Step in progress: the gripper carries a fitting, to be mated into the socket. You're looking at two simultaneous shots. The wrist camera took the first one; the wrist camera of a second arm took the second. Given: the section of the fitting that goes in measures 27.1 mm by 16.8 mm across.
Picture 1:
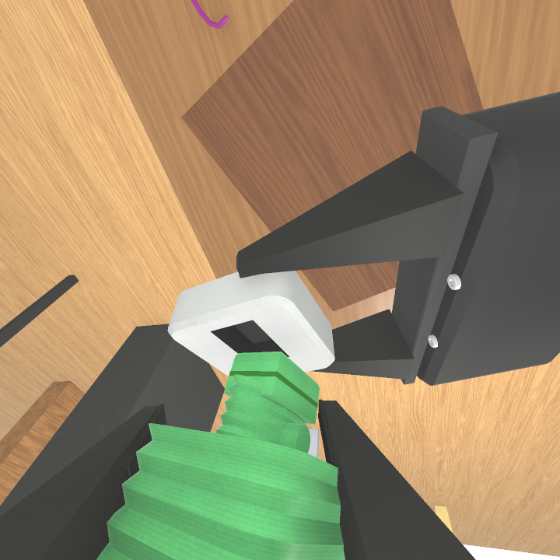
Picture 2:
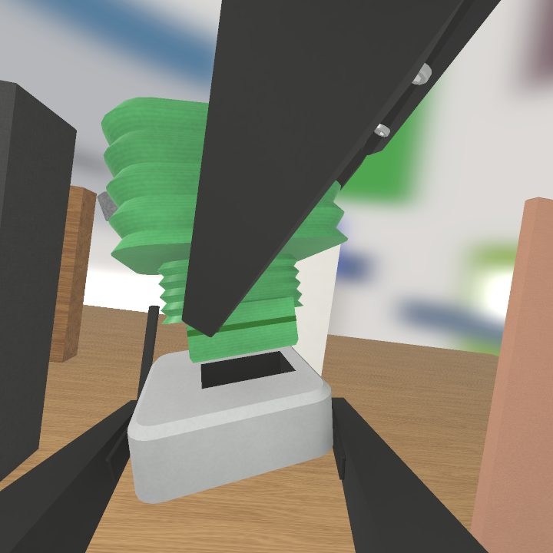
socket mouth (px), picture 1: [252, 344]
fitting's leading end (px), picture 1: [280, 369]
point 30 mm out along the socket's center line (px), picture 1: [242, 436]
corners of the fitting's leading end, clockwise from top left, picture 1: [238, 353], [281, 351], [318, 384], [279, 383]
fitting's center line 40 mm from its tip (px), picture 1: [247, 525]
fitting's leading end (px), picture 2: [241, 348]
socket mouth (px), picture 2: [245, 367]
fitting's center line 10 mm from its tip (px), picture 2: [237, 312]
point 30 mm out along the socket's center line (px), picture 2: [238, 273]
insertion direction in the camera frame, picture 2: [0.06, 0.99, 0.12]
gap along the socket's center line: 10 mm
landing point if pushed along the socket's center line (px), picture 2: [244, 384]
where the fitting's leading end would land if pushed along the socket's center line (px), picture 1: [281, 341]
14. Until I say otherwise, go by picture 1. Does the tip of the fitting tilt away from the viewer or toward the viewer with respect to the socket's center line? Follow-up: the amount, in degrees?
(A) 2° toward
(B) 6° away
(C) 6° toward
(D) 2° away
C
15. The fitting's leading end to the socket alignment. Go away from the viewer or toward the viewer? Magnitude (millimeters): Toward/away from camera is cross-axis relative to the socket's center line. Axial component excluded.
away, 4 mm
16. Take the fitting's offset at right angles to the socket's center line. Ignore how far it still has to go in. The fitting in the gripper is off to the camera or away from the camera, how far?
To the camera, 4 mm.
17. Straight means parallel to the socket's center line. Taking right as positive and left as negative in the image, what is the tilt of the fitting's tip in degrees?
10°
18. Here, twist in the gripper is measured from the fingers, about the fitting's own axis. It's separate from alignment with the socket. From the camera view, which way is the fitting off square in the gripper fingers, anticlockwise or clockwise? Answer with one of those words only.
anticlockwise
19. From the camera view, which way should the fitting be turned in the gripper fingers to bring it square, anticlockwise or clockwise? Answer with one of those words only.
clockwise
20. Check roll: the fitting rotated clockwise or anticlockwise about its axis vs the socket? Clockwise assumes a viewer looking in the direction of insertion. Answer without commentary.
anticlockwise
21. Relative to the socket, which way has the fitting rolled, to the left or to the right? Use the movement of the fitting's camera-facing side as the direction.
left
